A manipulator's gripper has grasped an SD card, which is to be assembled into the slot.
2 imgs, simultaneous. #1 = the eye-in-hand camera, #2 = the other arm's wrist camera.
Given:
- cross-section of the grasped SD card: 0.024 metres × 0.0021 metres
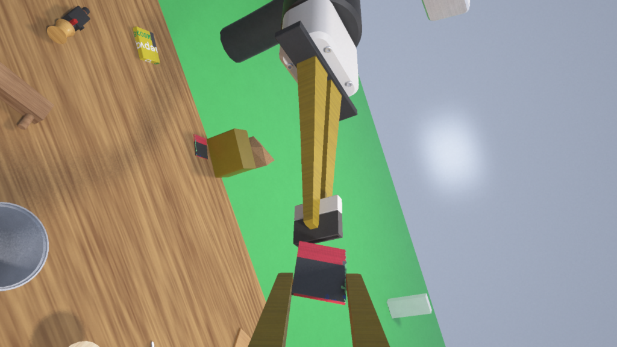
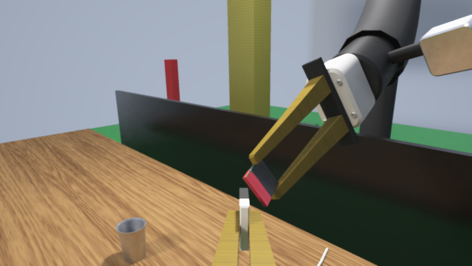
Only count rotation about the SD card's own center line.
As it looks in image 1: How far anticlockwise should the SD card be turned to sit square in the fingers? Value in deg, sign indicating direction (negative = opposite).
10.4
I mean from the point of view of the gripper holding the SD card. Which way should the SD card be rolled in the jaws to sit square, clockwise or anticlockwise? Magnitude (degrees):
10.4° anticlockwise
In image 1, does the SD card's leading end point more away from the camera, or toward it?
Away
